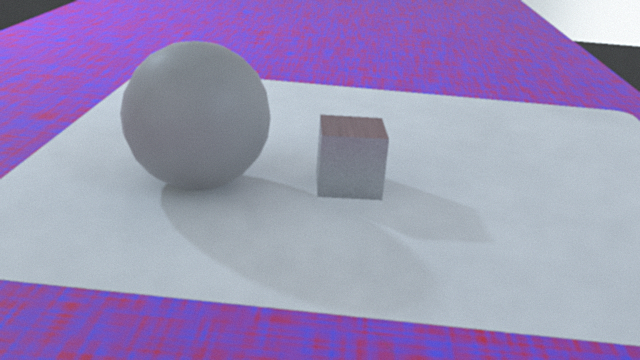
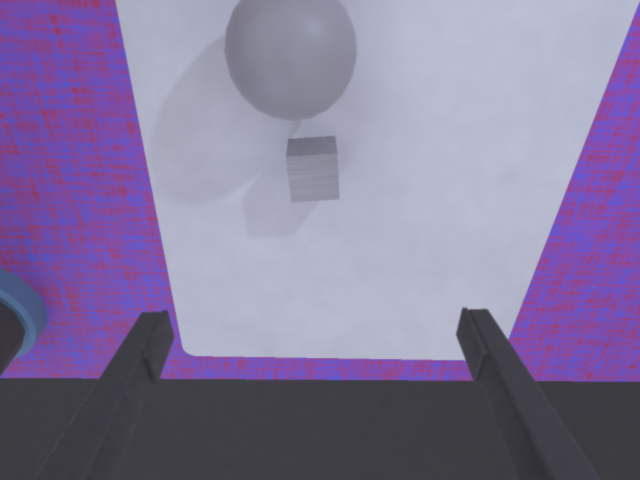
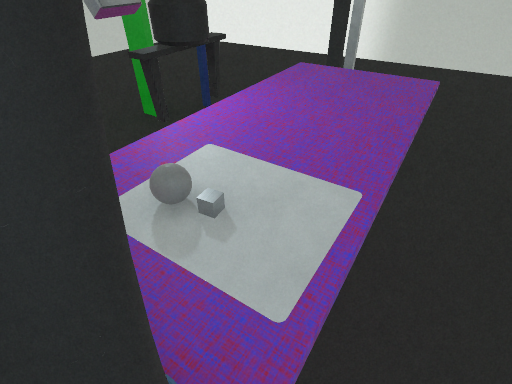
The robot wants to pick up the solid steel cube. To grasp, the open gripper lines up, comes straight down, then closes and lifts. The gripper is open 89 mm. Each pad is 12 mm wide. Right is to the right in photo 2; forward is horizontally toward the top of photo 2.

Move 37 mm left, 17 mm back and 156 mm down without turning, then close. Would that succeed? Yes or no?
No

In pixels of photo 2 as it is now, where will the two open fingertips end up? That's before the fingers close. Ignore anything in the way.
(185, 169) and (326, 168)

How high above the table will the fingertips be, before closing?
7 mm

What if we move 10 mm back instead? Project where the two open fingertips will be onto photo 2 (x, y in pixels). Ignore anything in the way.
(177, 345) and (453, 342)

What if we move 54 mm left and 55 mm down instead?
(76, 231) and (291, 229)

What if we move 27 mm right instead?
(259, 322) and (544, 319)

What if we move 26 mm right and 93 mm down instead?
(277, 188) and (458, 187)

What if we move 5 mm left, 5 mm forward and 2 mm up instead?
(148, 315) and (445, 312)

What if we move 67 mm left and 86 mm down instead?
(79, 196) and (267, 195)

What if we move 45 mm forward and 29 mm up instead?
(87, 262) and (540, 258)

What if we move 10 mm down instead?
(180, 302) and (449, 299)
